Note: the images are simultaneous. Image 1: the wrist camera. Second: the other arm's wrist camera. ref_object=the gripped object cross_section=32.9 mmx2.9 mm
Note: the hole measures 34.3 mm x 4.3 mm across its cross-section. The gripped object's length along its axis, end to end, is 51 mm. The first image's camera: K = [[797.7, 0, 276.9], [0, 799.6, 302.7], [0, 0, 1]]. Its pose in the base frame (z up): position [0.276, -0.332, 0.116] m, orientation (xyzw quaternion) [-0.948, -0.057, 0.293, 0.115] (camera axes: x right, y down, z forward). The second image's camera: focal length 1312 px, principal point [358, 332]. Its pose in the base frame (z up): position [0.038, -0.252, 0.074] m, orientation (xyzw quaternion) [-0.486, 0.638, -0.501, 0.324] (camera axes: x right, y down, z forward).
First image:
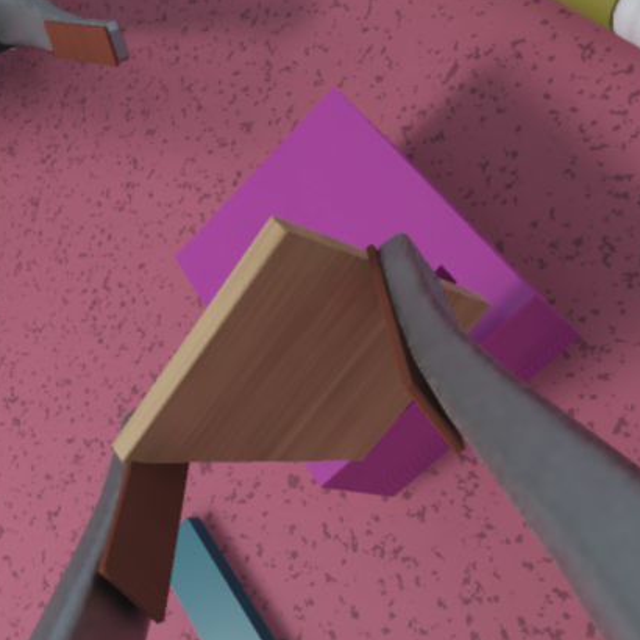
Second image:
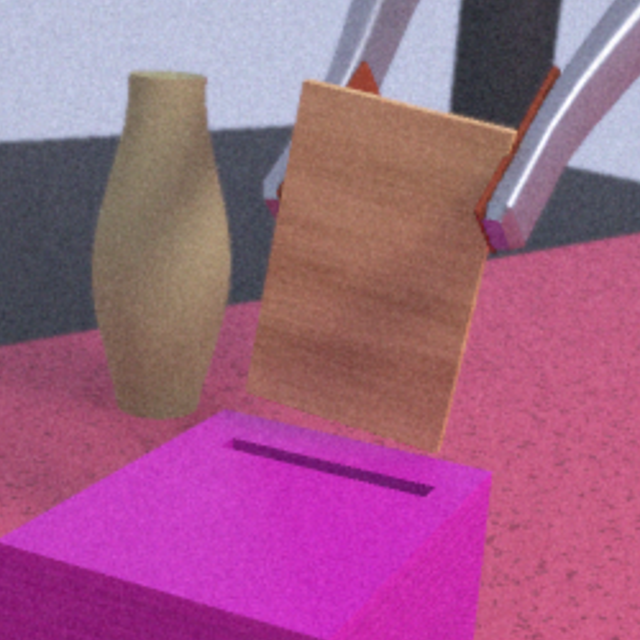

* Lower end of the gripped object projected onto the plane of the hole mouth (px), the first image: [426, 383]
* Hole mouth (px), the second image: [325, 466]
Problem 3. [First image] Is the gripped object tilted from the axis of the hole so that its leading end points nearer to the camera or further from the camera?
Nearer
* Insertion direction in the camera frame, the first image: [0.54, 0.25, 0.80]
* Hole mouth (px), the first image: [374, 343]
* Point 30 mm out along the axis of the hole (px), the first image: [278, 298]
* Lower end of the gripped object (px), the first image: [418, 379]
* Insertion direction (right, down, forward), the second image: [-0.07, 0.95, 0.29]
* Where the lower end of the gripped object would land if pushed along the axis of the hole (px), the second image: [340, 439]
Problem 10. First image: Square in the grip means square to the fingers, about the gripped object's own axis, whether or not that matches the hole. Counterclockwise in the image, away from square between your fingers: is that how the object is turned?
Yes
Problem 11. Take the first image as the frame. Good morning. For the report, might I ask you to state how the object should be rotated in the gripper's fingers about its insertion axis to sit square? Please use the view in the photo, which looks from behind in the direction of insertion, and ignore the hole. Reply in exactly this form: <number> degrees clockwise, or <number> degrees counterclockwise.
15 degrees clockwise
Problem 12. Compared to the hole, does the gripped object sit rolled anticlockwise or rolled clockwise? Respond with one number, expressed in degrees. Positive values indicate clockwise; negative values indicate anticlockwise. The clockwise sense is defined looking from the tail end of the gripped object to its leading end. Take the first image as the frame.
-6
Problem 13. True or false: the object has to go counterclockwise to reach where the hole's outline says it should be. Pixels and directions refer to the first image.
False.
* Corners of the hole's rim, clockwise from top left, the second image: [219, 446], [233, 437], [435, 487], [424, 497]
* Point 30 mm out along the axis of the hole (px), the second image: [338, 274]
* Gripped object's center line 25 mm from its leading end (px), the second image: [372, 273]
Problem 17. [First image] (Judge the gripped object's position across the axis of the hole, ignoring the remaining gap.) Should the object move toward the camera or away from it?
away
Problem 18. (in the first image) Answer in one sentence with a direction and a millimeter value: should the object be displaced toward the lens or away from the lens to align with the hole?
It should be displaced 12 mm away from the lens.
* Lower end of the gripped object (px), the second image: [341, 420]
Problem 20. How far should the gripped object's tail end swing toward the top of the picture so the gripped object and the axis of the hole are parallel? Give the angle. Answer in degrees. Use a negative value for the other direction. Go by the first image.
7
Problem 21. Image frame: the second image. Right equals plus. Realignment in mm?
-2 mm
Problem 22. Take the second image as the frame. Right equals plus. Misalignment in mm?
2 mm
